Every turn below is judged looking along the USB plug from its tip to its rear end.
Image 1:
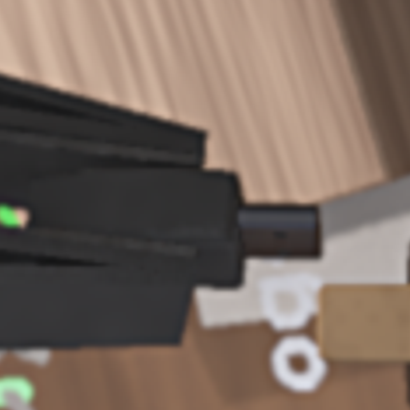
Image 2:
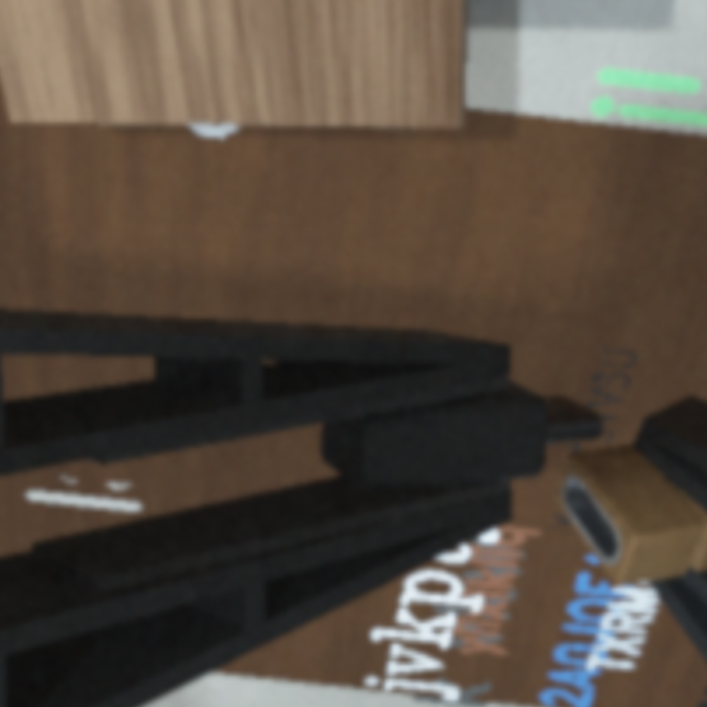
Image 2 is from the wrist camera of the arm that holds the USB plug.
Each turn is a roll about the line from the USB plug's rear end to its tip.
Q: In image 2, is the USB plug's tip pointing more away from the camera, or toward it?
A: away
